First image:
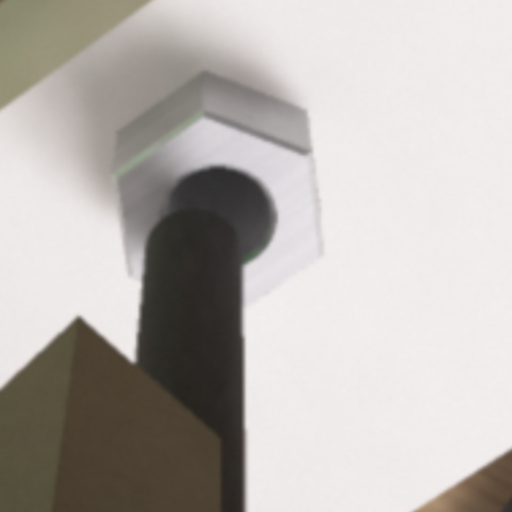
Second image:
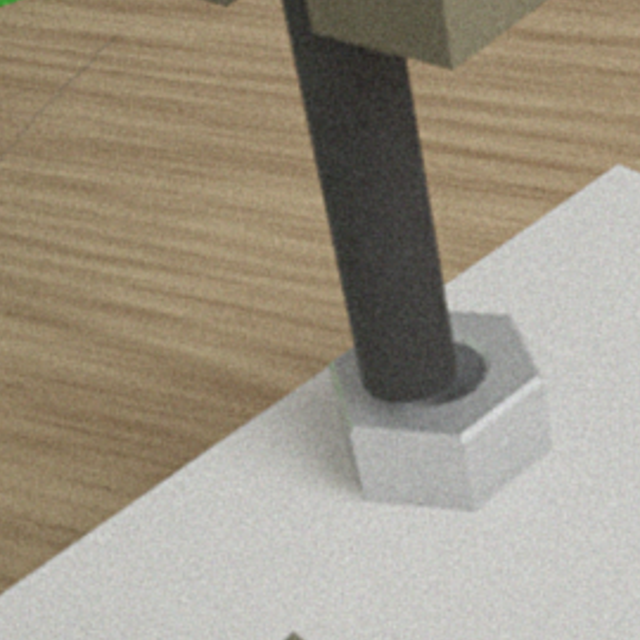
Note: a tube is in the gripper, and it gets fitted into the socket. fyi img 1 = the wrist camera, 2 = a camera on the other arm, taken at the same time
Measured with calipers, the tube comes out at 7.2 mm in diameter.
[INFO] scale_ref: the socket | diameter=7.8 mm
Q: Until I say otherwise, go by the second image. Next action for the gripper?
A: Shift the tube 1.8 mm right and 1.9 mm farther from the camera. Then push it straight in.
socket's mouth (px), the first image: (218, 217)
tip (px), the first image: (193, 253)
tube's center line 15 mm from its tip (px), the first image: (189, 371)
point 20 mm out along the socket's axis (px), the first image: (216, 374)
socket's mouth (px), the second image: (433, 368)
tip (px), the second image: (409, 370)
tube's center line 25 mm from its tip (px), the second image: (354, 78)
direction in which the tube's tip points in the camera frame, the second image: [0.09, 0.80, 0.59]
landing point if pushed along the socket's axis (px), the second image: (412, 389)
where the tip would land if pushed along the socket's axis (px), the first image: (194, 241)

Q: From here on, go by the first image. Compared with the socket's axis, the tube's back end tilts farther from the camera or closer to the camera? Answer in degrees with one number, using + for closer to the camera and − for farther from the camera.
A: 0
